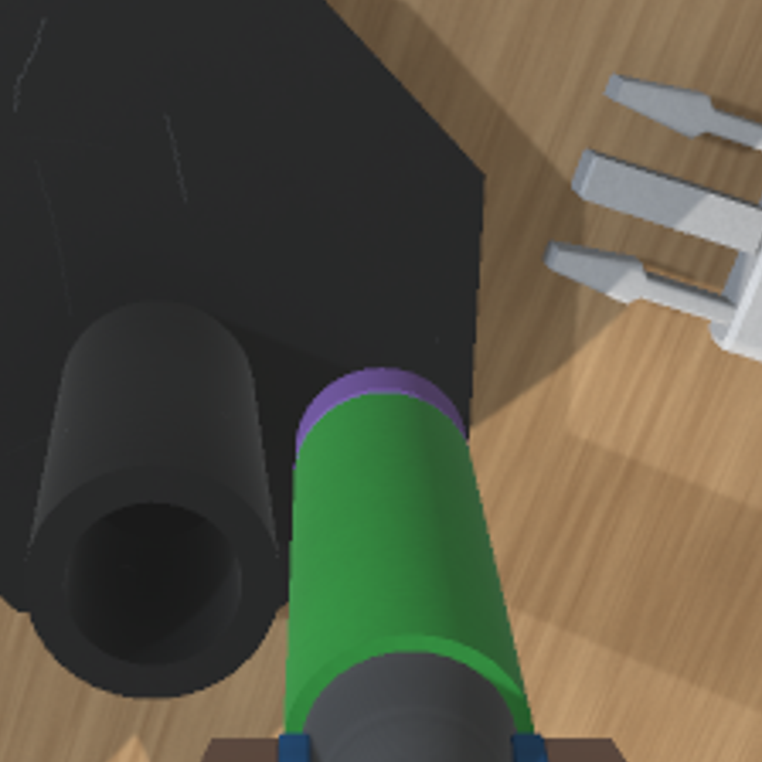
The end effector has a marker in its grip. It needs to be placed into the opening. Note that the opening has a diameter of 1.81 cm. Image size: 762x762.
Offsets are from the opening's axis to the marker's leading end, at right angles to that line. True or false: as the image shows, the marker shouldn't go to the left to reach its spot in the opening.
False
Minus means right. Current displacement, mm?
-24.4 mm
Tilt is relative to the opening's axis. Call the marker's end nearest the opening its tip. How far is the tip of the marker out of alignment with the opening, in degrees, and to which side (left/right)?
5 degrees, right
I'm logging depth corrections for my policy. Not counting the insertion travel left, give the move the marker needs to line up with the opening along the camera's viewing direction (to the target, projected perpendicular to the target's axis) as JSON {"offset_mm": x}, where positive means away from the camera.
{"offset_mm": 12.5}
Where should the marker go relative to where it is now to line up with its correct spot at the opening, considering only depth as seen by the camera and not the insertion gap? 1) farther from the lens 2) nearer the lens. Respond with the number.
1
